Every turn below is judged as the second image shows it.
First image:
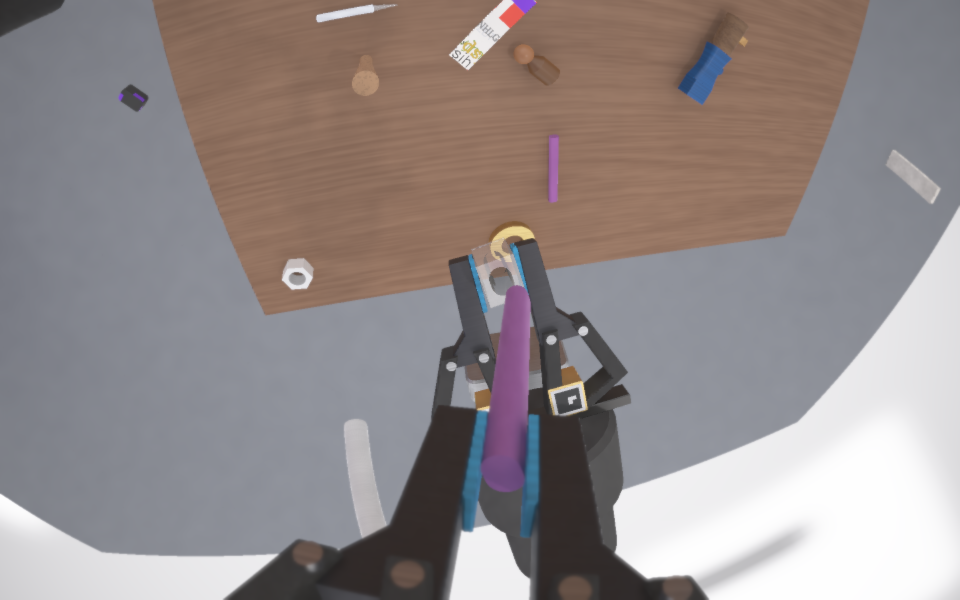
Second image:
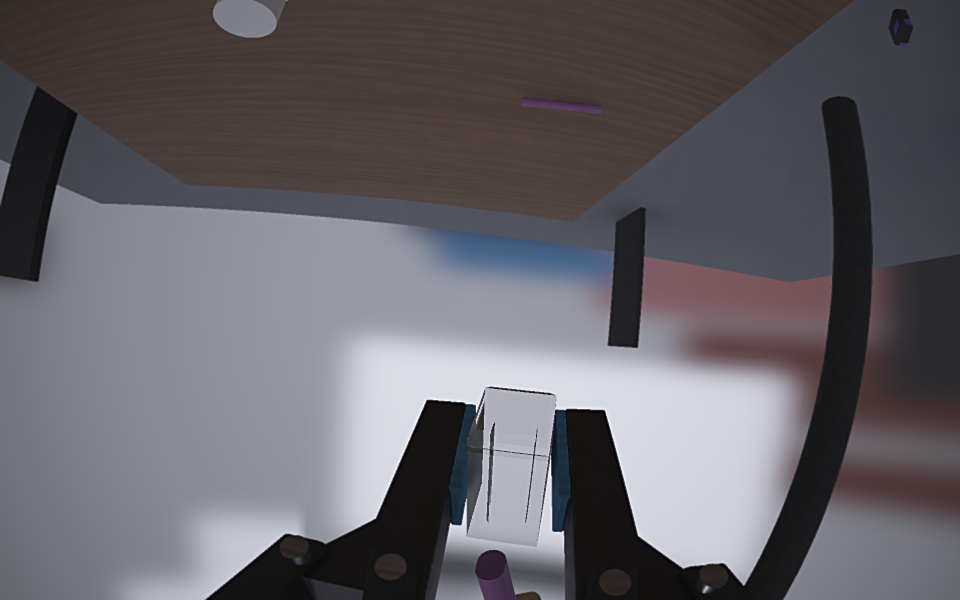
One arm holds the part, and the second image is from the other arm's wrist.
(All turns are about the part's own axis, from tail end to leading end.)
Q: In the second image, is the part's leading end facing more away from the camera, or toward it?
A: Toward
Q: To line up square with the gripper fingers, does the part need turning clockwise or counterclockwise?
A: Counterclockwise
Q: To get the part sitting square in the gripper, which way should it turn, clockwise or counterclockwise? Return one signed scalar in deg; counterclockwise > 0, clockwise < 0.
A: 21.8
